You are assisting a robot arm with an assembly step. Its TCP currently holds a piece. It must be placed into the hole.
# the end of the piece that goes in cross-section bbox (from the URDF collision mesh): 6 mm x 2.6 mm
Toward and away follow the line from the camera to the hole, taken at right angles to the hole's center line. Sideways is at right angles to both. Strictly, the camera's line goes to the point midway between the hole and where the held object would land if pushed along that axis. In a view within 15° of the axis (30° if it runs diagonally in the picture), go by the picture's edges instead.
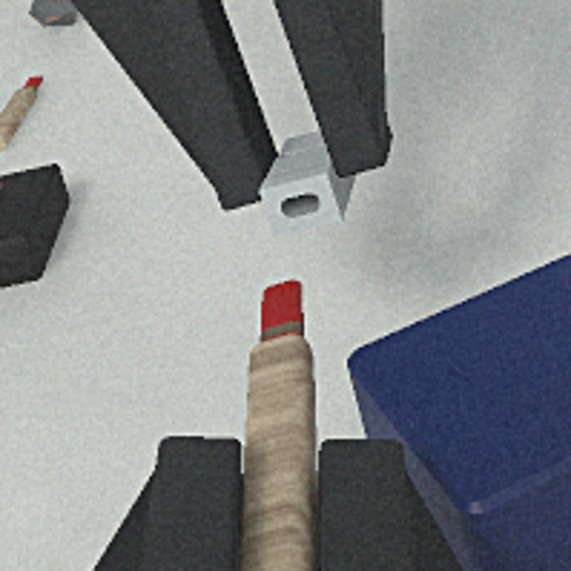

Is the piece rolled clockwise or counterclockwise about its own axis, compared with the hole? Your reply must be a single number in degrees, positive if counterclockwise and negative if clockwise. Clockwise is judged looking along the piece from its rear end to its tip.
1
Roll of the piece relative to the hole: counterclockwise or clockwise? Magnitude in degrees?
counterclockwise, 1 degree
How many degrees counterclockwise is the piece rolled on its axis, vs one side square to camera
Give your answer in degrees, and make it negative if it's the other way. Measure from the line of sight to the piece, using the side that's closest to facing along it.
20
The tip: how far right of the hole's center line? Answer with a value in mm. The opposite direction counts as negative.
2
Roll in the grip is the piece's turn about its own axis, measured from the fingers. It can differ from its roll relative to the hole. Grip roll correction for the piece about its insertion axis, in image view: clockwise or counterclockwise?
clockwise
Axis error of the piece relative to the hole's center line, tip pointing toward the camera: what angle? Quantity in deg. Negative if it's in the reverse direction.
4
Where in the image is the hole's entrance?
(300, 205)
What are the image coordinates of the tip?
(282, 290)
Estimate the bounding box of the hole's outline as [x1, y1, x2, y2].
[280, 193, 320, 217]
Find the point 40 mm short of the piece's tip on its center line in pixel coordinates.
(280, 491)
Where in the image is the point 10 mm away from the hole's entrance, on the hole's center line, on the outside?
(290, 228)
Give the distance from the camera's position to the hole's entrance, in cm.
20.2 cm
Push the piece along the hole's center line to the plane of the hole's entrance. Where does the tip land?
(311, 216)
